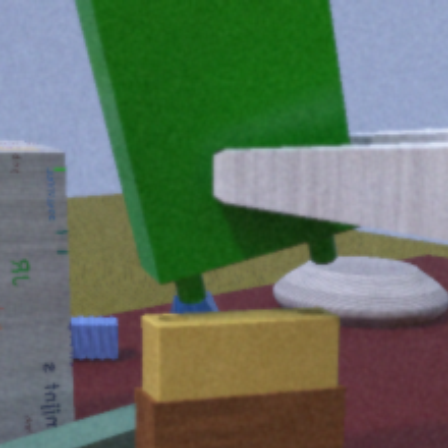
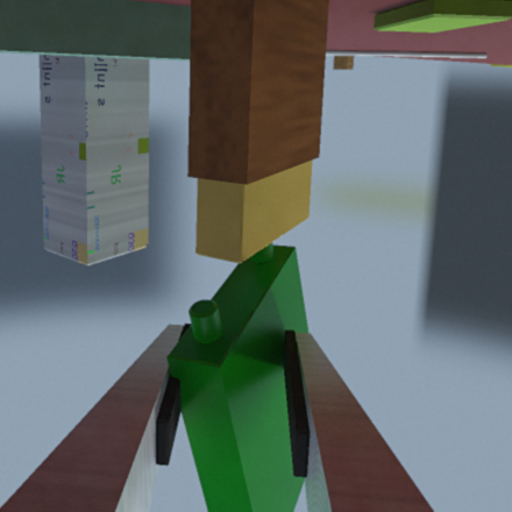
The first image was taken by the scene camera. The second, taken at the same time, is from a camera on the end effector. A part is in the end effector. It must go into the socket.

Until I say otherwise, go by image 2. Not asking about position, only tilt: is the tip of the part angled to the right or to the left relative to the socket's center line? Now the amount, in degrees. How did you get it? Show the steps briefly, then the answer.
Tip at [233, 266]
50 mm back along its center line: [270, 447]
If it were straight, that would be at [225, 480]
The difference has a component of 43.7 px to the right
At about 4.36 px/mm, that's 43.7 / 4.36 = 10.0 mm
Its back end leans asin(10.0 / 50) = 12° that way, so its tip points to the left
Answer: 12° left
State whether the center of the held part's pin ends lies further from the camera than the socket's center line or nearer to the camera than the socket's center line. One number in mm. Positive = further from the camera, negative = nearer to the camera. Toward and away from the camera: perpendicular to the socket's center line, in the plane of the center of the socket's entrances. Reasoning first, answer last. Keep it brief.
Image 2: tip at [233, 266], socket at [259, 234]
Image 1: tip at [260, 279], socket at [243, 315]
Let g be the gap along the axis, d the offset away from image 2's camera, and s the offset to the right in image 2
s ≈ -5.1 mm
In image 2 it looks 6.8 mm out along the axis: 0.96 g - 0.28 d - 0.01 s = 6.8
In image 1 it looks 3.2 mm across the axis (right is positive): -1.0 d - 0.04 s = 3.2
Solving: g = 6.2 mm, d = -3.0 mm
Answer: -3.0
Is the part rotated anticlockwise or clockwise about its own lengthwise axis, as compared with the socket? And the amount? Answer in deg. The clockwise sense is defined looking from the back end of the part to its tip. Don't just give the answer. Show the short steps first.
Across its tip, its midline runs from [222, 265] to [245, 267]
Matched to the socket, that would run from [222, 264] to [245, 267]
So it's rolled about 1° clockwise
Answer: 1° clockwise
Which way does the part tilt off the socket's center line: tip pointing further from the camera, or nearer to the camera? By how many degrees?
11° nearer
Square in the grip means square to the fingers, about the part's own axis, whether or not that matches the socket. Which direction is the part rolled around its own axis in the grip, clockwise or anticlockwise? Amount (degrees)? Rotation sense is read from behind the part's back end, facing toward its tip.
22° anticlockwise
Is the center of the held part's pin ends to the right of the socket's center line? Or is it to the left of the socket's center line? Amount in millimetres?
5.1 mm left
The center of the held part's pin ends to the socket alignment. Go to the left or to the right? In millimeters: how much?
5.1 mm right
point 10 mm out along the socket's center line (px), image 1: [244, 263]
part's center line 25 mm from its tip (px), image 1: [236, 155]
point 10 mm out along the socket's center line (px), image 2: [257, 279]
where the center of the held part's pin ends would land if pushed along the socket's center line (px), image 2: [234, 237]
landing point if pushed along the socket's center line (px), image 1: [260, 310]
